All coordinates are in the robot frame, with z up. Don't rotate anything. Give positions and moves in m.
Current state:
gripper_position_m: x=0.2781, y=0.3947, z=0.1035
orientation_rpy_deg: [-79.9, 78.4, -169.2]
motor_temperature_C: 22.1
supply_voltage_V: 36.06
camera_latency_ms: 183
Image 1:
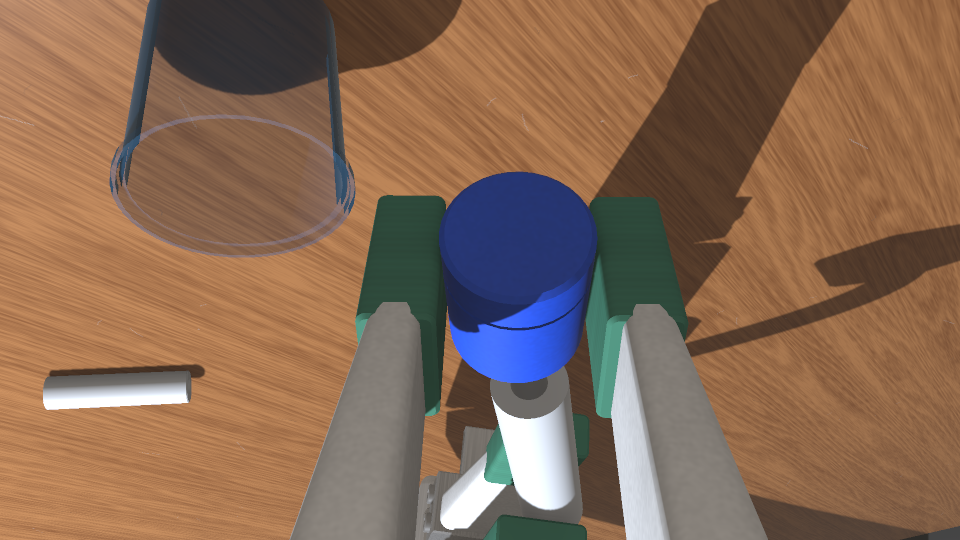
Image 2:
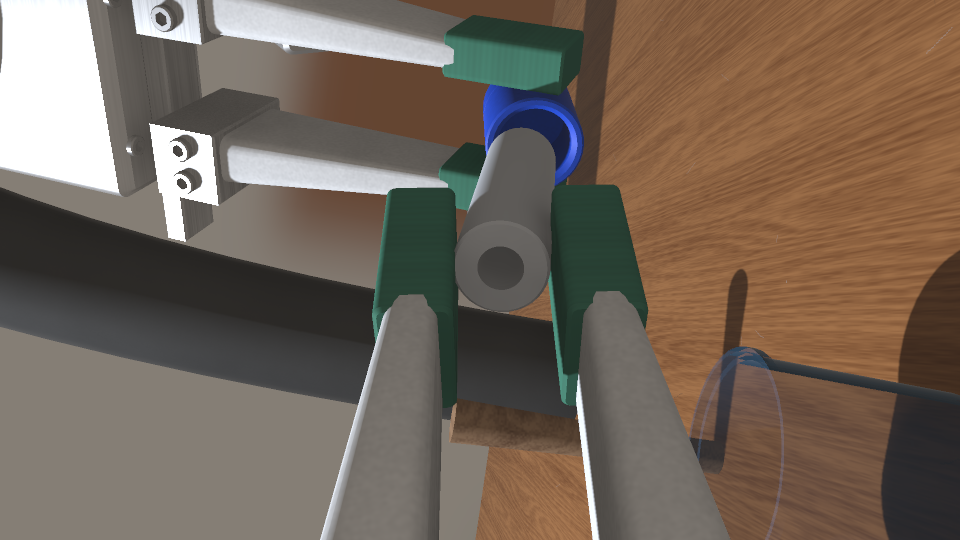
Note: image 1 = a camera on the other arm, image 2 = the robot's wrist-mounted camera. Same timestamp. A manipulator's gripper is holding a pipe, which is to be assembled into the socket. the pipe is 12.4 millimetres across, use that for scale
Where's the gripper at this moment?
x=0.2781, y=0.3947, z=0.1035
